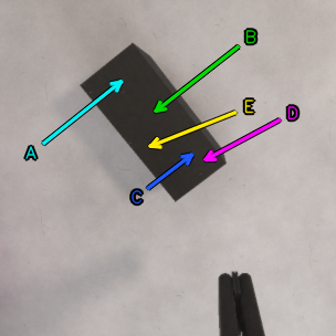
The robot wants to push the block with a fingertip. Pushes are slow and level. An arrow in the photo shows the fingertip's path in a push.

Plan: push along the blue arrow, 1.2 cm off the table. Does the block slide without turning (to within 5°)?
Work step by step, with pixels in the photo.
The push goes from [148, 188] to [191, 154].
In the photo, it goes mostly right.
The center of mass is at [161, 122].
The push's line passes below the center of mass.
Pushing right, below the center of mass, turns it counterclockwise.
Answer: No
